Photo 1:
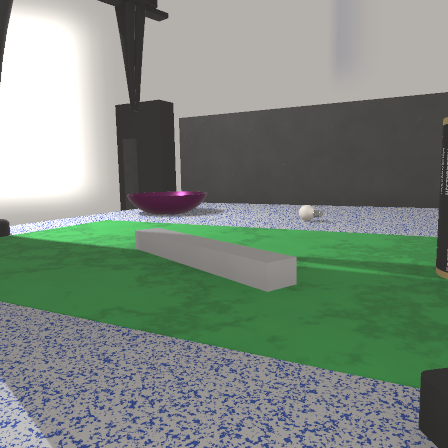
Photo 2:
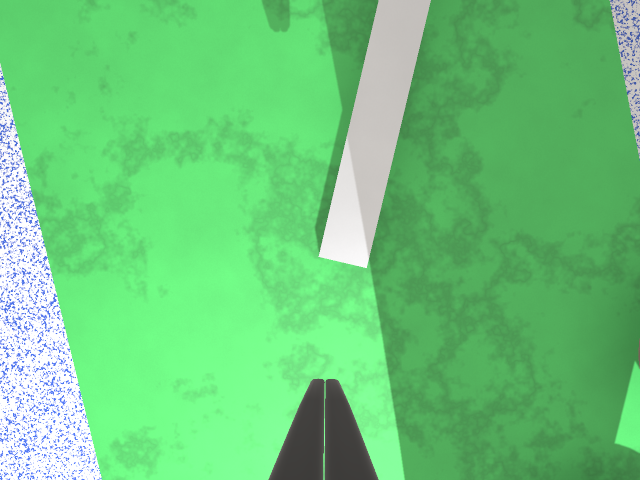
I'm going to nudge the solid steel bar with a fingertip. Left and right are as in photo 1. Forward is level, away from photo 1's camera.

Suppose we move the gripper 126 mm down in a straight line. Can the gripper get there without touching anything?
Yes
